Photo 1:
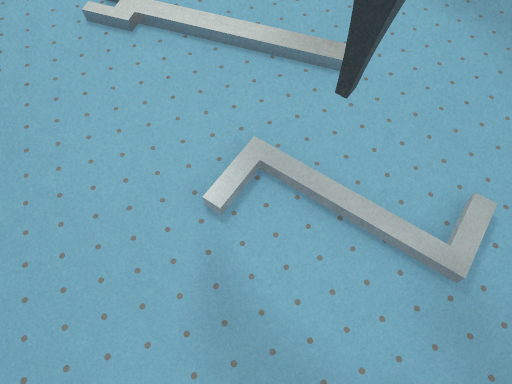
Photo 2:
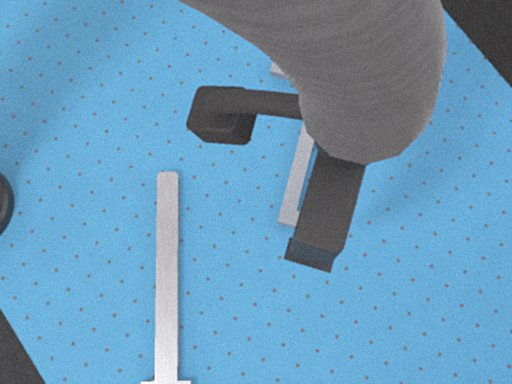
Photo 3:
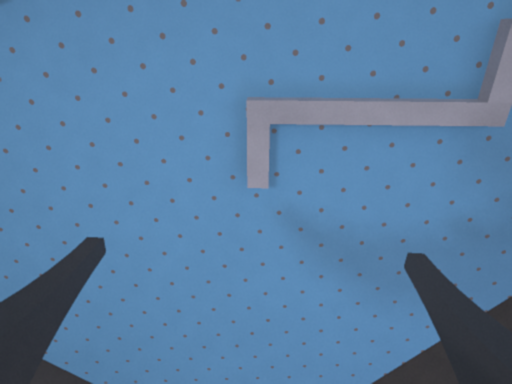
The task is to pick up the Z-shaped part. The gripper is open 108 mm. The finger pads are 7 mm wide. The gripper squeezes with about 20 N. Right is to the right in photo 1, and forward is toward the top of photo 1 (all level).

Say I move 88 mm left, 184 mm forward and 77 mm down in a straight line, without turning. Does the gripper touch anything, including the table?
No.
